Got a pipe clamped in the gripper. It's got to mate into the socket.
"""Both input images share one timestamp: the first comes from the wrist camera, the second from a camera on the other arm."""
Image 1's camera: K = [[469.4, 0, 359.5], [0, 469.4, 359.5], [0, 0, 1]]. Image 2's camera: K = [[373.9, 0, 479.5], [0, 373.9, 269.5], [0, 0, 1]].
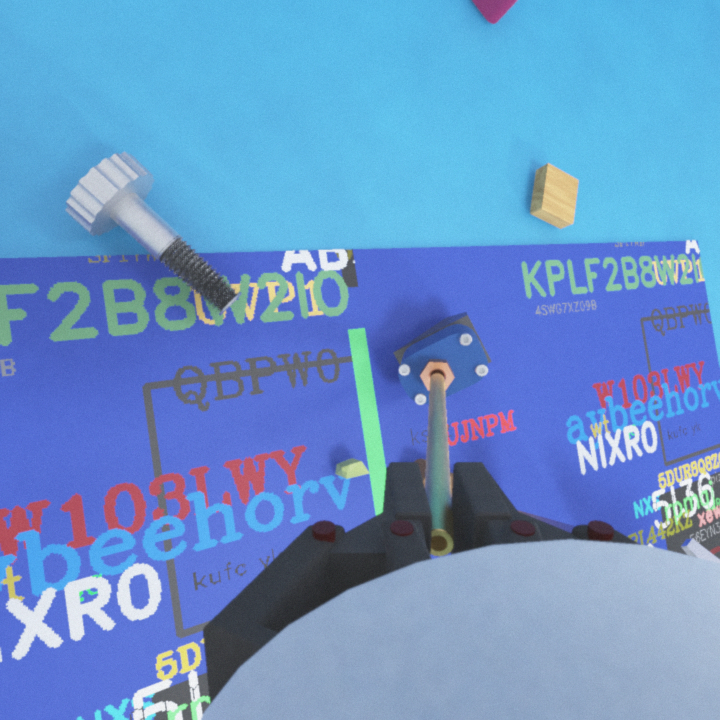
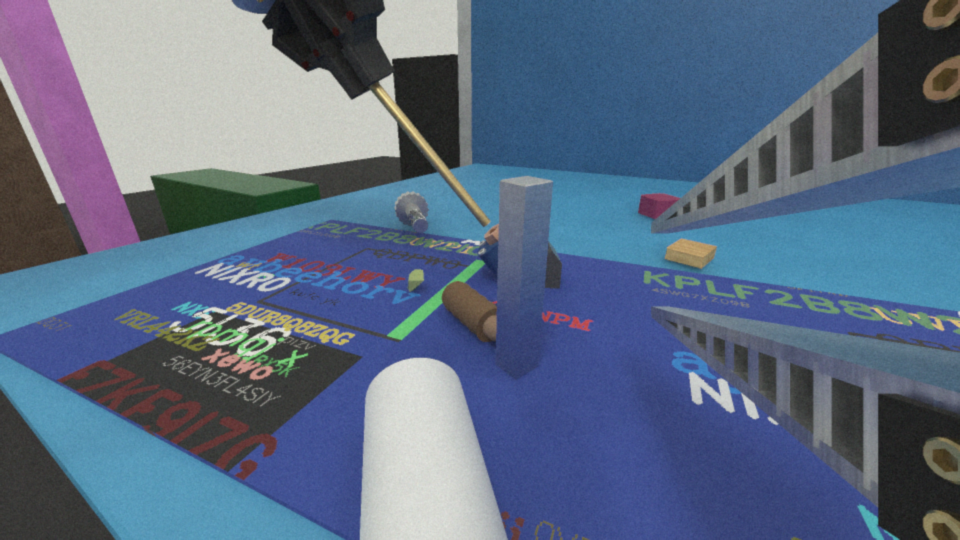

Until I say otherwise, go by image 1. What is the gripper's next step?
It's lined up and straight, so slide it straight in.
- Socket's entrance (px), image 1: (437, 376)
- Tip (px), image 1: (437, 380)
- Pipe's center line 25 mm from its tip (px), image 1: (437, 395)
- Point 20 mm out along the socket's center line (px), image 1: (437, 388)
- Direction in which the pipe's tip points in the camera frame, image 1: [0.16, -0.24, 0.96]
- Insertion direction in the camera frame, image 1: [0.16, -0.24, 0.96]
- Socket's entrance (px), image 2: (492, 230)
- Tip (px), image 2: (486, 223)
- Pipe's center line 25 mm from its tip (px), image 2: (465, 198)
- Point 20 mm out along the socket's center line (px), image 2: (475, 210)
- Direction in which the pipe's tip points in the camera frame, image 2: [0.62, 0.72, 0.31]
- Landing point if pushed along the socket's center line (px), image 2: (492, 230)
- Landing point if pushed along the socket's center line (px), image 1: (437, 376)
